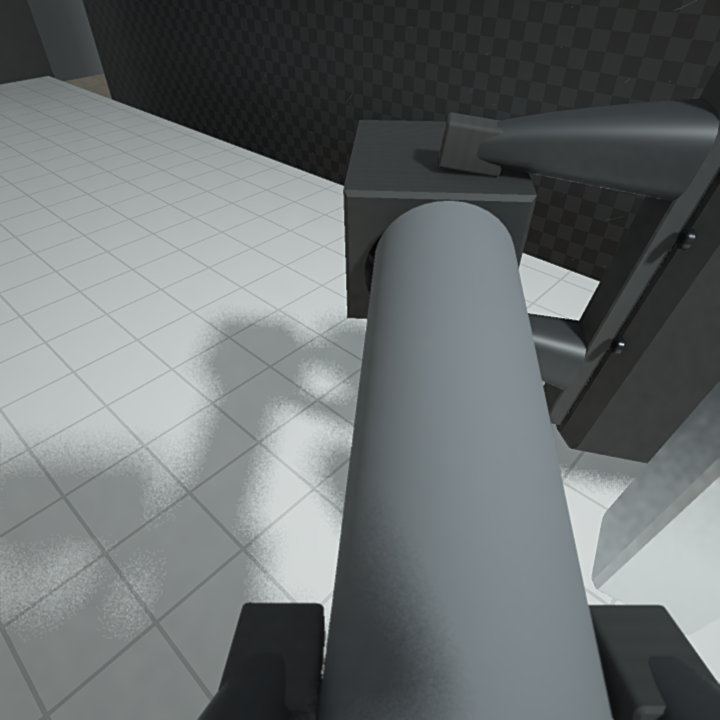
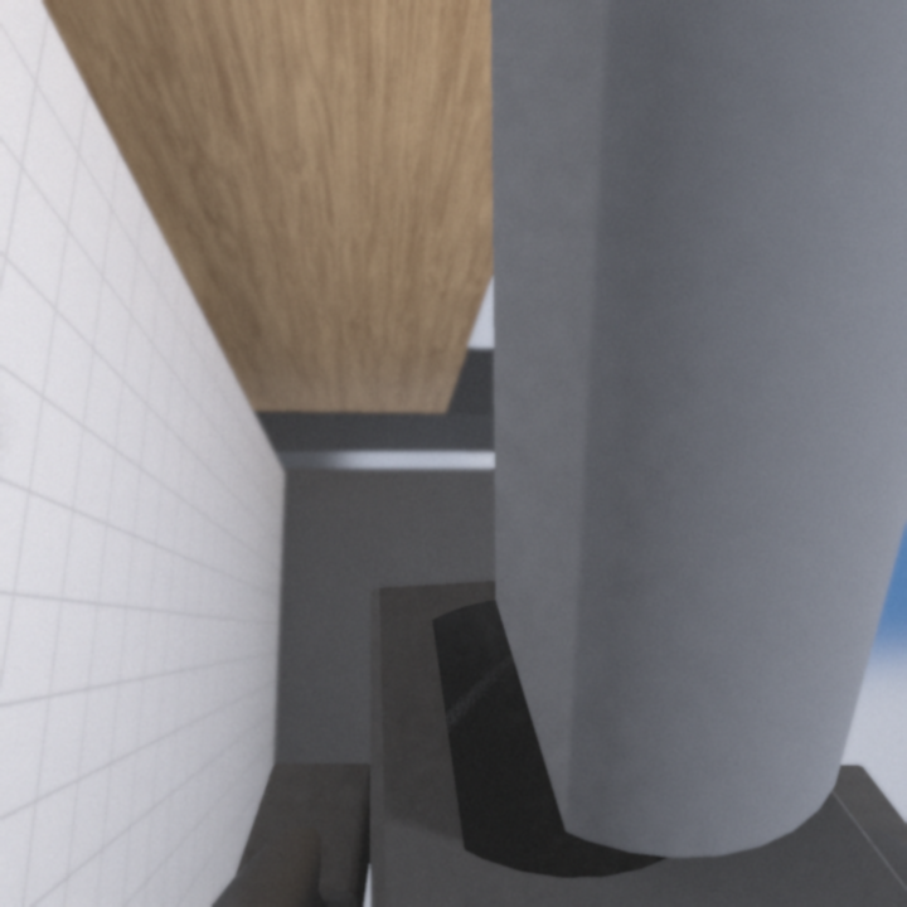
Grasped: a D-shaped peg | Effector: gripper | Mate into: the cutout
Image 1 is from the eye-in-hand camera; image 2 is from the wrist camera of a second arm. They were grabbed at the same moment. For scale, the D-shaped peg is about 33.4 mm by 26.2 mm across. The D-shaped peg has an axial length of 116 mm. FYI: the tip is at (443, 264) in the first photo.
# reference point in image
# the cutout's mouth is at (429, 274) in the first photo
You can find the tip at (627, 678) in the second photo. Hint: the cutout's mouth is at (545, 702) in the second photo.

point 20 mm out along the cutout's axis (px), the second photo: (559, 517)
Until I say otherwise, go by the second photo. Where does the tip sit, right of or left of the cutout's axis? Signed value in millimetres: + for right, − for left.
7.1
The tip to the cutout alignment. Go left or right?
left
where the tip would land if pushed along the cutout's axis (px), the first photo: (442, 253)
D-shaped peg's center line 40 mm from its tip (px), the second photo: (671, 197)
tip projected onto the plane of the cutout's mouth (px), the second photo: (621, 719)
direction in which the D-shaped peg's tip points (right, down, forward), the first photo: [0.10, -0.71, 0.69]
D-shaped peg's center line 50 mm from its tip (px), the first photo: (449, 432)
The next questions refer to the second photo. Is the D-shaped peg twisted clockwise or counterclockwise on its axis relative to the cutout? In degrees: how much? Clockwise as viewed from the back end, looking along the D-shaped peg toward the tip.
0°
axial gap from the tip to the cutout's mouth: 4.8 mm
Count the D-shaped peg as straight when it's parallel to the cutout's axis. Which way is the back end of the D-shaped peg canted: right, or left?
It's canted left.
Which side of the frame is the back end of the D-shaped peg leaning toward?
Left
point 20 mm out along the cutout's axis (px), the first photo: (430, 324)
